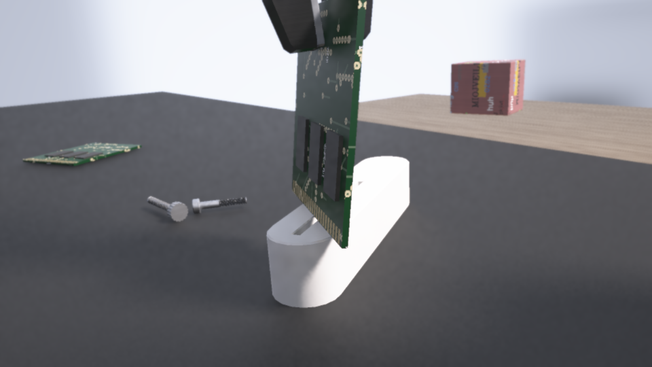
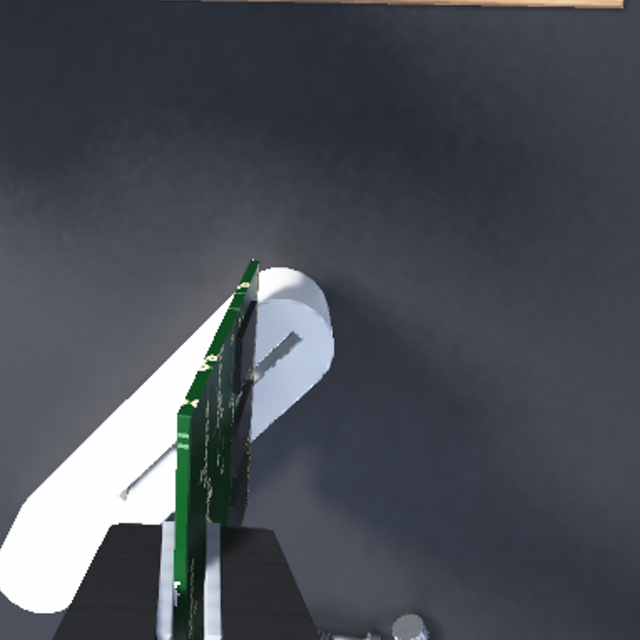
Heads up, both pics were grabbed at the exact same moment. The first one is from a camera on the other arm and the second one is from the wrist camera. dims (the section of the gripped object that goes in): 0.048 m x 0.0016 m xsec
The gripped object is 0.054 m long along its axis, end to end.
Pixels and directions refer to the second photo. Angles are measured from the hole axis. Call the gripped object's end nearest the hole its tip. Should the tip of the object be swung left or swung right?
It should be swung left.
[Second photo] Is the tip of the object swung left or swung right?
It's swung right.
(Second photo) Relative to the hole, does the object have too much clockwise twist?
No.
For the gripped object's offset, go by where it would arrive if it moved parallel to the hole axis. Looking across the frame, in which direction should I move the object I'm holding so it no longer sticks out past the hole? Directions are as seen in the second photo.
To the left.
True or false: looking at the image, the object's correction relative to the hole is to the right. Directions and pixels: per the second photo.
False
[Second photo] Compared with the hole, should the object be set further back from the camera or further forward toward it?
Further back
